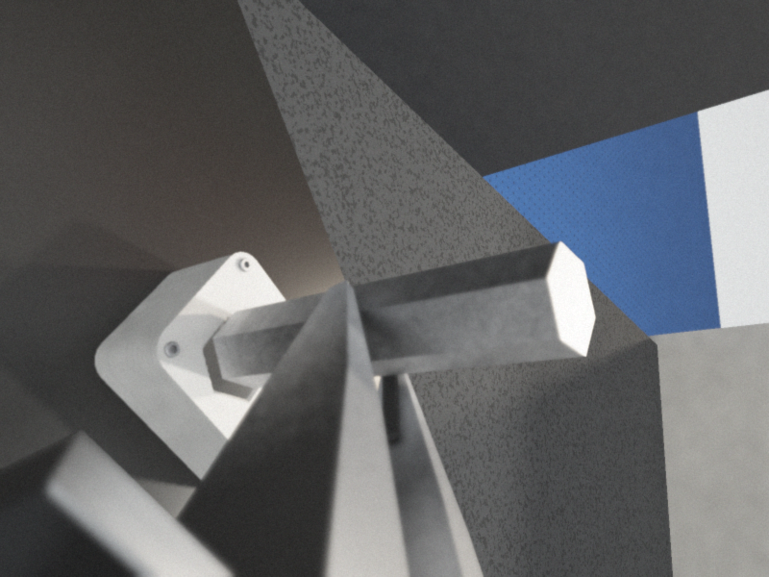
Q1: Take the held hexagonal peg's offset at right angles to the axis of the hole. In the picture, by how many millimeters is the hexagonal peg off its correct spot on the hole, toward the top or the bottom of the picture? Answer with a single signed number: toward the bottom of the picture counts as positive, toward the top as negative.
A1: -3 mm
